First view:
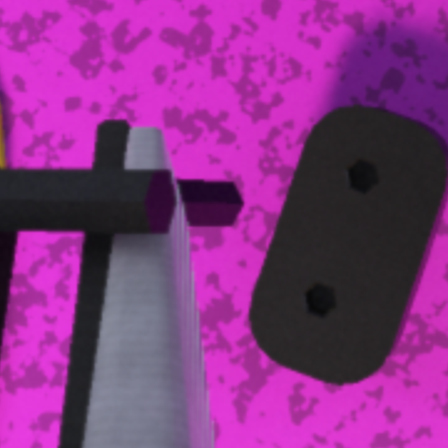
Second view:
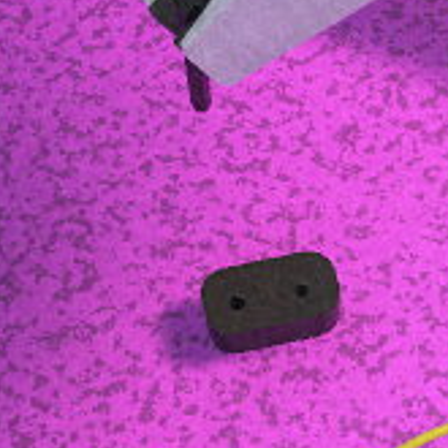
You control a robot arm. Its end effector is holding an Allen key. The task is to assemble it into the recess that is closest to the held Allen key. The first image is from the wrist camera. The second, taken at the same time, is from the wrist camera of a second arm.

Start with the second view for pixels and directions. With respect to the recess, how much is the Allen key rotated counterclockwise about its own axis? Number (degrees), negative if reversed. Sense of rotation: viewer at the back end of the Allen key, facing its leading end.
19
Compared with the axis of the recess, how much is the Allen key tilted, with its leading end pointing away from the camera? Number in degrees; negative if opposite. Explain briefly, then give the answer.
Leading end at (201, 104)
30 mm back along its center line: (192, 30)
If it were straight, that would be at (184, 3)
The difference has a component of 25.2 px towards the camera
At about 4.15 px/mm, that's 25.2 / 4.15 = 6.1 mm
Its back end leans asin(6.1 / 30) = 12° that way, so its leading end points away from the camera
So: 12
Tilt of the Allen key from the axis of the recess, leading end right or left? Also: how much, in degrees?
1° left
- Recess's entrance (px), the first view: (362, 175)
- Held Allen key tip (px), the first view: (222, 203)
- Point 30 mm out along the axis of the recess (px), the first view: (329, 183)
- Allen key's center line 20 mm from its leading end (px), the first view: (111, 201)
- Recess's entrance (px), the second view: (237, 302)
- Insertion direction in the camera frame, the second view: [0.00, 0.42, 0.91]
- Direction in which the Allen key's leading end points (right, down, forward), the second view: [-0.06, 0.23, 0.97]
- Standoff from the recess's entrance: 89.2 mm
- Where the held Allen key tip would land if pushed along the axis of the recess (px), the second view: (234, 303)
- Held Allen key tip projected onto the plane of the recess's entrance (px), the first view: (363, 170)
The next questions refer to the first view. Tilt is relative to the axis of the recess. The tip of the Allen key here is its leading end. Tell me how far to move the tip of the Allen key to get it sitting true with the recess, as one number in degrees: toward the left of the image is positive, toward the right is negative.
11°
